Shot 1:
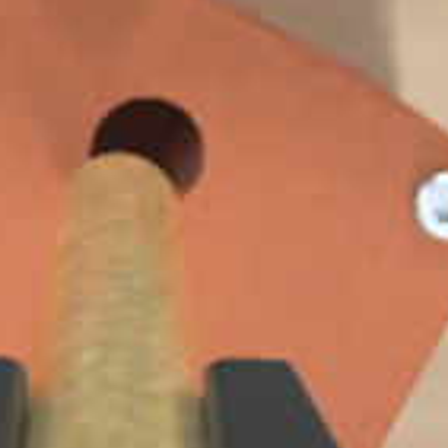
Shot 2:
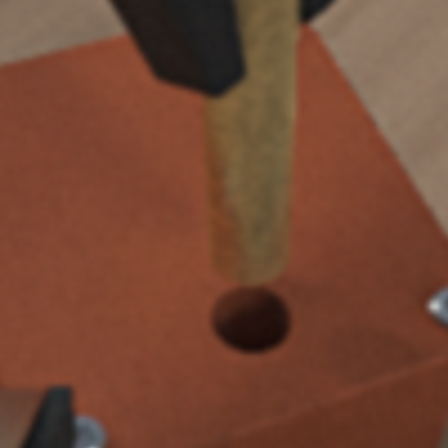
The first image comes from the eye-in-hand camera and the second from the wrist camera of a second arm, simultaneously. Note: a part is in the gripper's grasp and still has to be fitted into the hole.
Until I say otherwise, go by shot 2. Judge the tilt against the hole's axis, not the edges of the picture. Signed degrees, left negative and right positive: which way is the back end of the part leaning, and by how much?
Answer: -5°

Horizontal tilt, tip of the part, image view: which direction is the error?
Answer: Right

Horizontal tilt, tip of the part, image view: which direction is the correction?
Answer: Left

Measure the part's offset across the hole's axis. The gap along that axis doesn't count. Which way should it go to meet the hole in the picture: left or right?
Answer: Right

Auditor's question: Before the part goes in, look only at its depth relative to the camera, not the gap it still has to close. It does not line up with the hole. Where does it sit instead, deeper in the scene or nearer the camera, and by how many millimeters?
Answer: Deeper in the scene, 3.8 mm

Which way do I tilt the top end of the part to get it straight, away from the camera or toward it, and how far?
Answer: Toward the camera, 5 degrees

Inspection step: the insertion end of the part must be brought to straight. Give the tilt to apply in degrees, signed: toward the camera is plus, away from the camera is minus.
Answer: -5°

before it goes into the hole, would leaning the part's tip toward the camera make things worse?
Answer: yes
